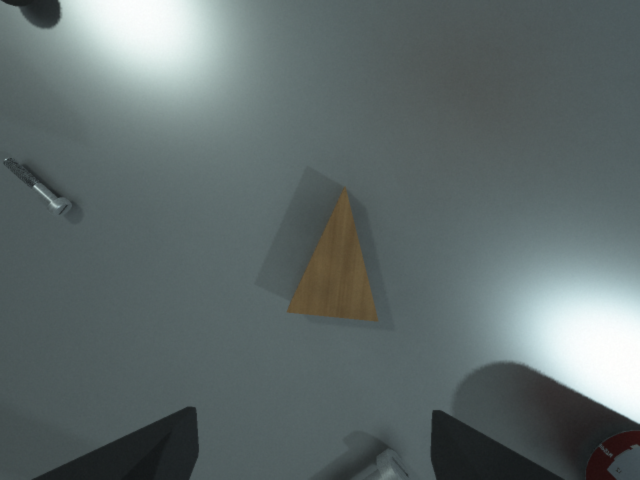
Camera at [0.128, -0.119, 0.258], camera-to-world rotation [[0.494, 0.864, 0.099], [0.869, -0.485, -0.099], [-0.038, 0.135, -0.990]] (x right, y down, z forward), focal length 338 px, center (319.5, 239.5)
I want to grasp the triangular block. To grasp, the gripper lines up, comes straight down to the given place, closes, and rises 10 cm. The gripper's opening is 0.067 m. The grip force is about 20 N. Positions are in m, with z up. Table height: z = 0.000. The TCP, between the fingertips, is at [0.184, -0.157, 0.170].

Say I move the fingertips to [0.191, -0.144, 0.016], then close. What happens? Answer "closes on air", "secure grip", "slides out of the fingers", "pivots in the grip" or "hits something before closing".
hits something before closing
